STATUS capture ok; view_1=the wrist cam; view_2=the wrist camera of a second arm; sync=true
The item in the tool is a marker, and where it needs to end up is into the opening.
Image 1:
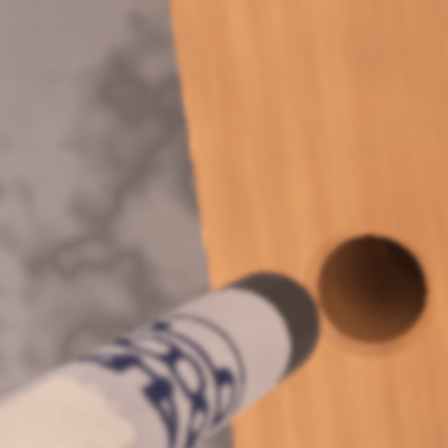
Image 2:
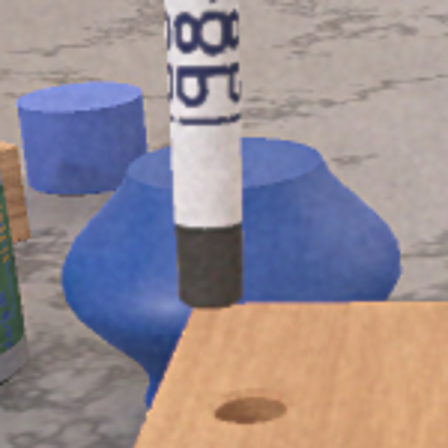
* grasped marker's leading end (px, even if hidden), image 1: (269, 323)
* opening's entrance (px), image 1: (369, 291)
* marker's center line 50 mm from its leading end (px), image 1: (100, 427)
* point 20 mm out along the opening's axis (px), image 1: (324, 332)
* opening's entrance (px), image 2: (250, 405)
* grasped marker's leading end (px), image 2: (211, 301)
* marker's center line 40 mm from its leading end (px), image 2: (203, 49)
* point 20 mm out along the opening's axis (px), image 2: (244, 296)
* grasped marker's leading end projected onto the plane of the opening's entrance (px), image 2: (218, 402)
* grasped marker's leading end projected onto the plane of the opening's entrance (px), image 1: (317, 285)

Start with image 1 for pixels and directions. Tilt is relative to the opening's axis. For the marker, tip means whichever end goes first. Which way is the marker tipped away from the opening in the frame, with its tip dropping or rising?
dropping

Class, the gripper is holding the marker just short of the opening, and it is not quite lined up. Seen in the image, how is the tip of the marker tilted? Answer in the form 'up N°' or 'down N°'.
down 4°

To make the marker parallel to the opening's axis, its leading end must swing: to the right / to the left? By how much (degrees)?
right, 1°

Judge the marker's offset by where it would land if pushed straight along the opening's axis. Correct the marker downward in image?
Yes

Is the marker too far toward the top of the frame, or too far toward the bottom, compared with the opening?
Too far toward the top
